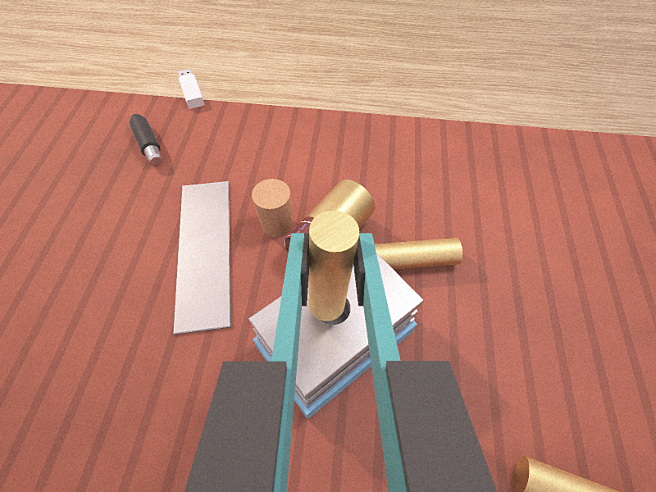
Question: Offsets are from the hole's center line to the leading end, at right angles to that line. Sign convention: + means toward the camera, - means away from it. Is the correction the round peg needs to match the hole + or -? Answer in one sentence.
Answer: The correction is -.
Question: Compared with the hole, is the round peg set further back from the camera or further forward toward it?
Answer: Further forward
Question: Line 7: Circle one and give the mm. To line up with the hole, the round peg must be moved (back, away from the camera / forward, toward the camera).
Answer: Back, away from the camera, 1.8 mm
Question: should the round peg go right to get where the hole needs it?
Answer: yes
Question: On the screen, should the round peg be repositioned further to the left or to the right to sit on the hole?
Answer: It should be repositioned further to the right.
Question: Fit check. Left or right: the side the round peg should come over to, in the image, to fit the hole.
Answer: Right
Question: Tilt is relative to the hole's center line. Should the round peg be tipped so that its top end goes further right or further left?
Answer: left
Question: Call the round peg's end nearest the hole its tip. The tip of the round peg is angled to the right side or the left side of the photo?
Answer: It is angled to the left side.
